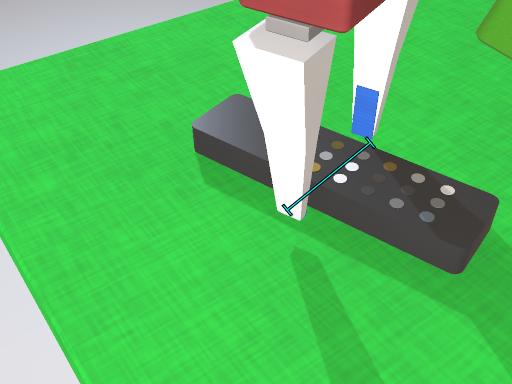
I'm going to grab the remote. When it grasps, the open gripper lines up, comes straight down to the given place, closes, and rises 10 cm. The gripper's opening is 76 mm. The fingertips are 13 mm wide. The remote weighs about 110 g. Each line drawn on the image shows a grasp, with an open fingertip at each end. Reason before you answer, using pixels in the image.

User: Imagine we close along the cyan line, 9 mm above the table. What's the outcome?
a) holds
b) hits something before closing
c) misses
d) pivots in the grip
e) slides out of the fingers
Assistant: Open fingertips: [287, 210] and [370, 142]
Way in: clear.
The fingers overlap it by 9 mm from their tips.
Width at the pads: 45 mm
Once gripped, the pads press on it head-on.
Weight: about 110 g
Center of mass: [331, 171], 1 mm horizontally from the middle of where it's gripped
The pads can hold that.
Answer: a
